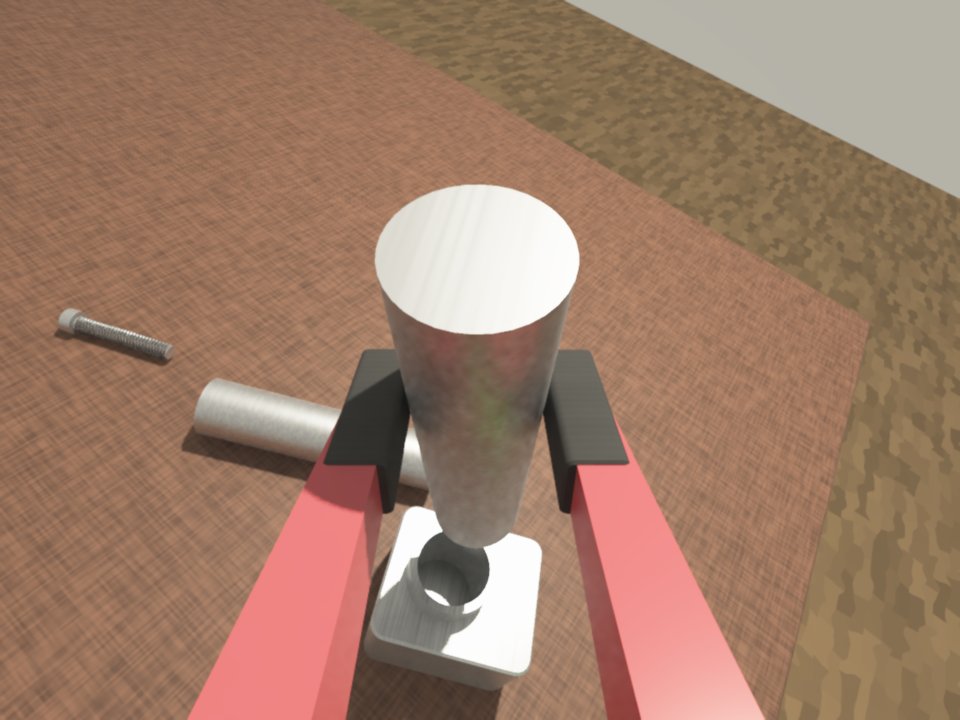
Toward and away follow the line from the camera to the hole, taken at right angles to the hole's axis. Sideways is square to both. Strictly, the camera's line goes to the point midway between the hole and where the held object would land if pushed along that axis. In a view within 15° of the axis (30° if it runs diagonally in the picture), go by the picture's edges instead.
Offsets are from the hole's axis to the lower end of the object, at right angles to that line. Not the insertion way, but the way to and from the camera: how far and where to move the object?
5.3 mm closer to the camera
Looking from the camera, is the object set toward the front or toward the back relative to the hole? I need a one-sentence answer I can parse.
It is set toward the back.
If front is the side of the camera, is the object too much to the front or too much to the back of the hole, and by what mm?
Too much to the back, 5.3 mm.
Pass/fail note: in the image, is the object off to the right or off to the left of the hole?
Off to the left
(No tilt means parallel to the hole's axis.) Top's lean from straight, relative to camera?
13° toward the camera.
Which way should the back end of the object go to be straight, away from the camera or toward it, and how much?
Away from the camera, 13 degrees.
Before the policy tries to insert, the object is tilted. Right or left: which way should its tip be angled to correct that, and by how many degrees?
Left, 8 degrees
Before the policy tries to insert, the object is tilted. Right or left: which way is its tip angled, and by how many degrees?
Right, 8 degrees
